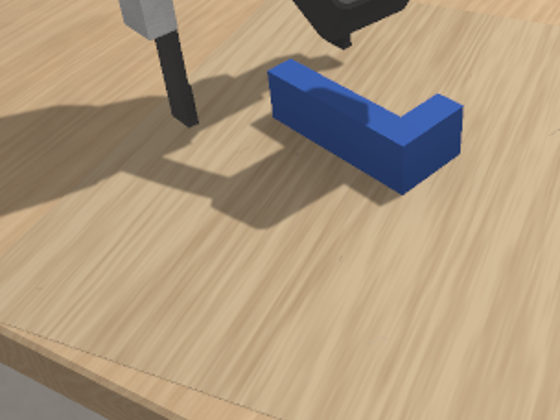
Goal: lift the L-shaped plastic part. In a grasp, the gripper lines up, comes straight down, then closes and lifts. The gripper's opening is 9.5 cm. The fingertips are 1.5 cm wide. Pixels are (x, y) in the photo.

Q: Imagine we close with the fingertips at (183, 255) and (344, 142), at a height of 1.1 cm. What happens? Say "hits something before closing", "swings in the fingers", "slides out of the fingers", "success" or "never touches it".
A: hits something before closing
